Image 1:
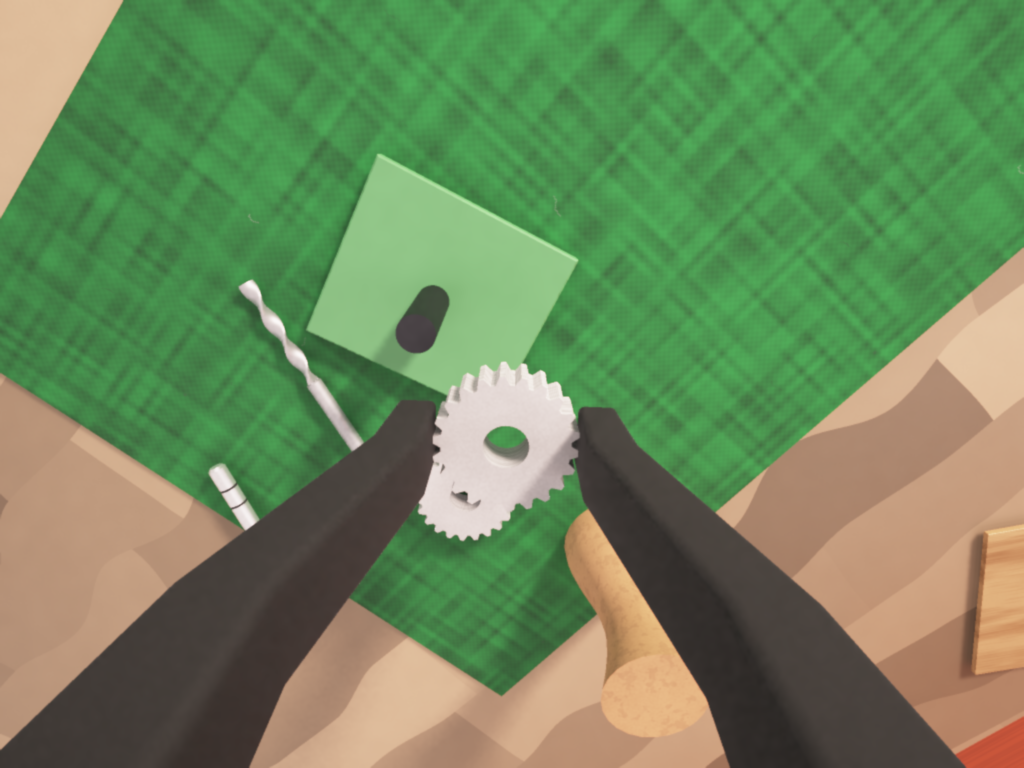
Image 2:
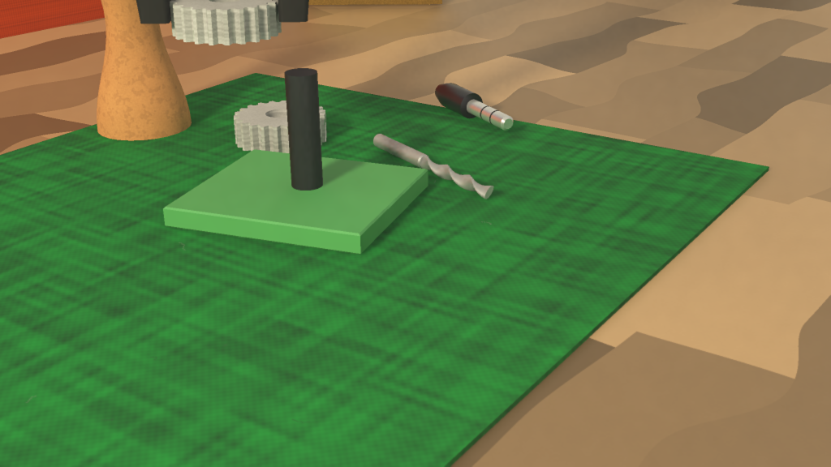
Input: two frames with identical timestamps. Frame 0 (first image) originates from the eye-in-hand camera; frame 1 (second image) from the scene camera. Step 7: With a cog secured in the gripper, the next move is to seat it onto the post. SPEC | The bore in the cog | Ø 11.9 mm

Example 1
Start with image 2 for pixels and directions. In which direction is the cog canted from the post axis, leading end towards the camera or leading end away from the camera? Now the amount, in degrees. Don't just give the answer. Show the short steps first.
Leading end at (227, 32)
10 mm back along its center line: (225, 3)
If it were straight, that would be at (225, 3)
The difference has a component of 0.1 px towards the camera
At about 0.56 px/mm, that's 0.1 / 0.56 = 0.2 mm
Its back end leans asin(0.2 / 10) = 1° that way, so its leading end points away from the camera
Answer: away, 1 degree
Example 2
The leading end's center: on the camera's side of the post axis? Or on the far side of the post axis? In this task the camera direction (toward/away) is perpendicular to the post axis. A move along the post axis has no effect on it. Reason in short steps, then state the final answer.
Image 2: leading end at (227, 32), post at (300, 72)
Image 1: leading end at (506, 428), post at (415, 334)
Let g be the gap along the axis, d the offset away from image 2's camera, and s the offset to the right in image 2
s ≈ -24.0 mm
In image 2 it looks 14.9 mm out along the axis: 0.97 g + 0.25 d + 0.01 s = 14.9
In image 1 it looks 11.0 mm out along the axis: 0.31 g + 0.81 d + 0.49 s = 11.0
Solving: g = 9.3 mm, d = 24.5 mm
Answer: far side
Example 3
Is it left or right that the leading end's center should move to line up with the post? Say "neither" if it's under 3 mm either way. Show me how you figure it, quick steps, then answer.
Leading end at (227, 32), post at (300, 72)
Gap along the axis ≈ 9.2 mm
Pushed straight on, it lands at (229, 58)
Its miss has a component of 70.1 px left
Scale that way ≈ 2.92 px/mm
Offset = 70.1 / 2.92 = 24.0 mm
Answer: right
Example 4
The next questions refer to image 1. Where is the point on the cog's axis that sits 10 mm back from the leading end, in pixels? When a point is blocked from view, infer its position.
(506, 444)
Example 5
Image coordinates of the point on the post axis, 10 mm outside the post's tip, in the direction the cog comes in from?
(410, 344)
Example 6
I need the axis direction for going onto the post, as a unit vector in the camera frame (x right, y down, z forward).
[-0.01, -0.35, 0.94]
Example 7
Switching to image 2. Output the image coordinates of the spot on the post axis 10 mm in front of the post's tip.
(299, 42)
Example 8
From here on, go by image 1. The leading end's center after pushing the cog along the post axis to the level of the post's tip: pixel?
(506, 414)
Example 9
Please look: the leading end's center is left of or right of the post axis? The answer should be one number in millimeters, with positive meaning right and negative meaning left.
29.3
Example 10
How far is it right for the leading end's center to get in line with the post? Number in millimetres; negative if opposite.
-29.3
